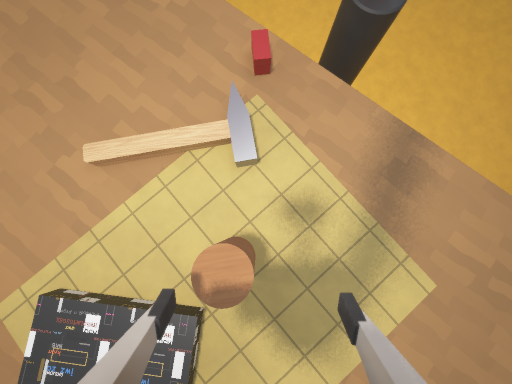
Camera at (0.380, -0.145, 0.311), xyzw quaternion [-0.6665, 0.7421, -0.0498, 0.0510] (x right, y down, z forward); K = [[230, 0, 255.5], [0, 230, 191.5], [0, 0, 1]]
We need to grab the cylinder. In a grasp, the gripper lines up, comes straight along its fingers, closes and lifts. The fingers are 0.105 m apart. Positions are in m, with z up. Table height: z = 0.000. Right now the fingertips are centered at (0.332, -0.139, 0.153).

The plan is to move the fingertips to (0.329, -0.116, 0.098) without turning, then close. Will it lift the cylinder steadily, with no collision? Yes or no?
Yes

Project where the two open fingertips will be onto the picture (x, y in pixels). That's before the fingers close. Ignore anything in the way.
(172, 284) and (291, 287)
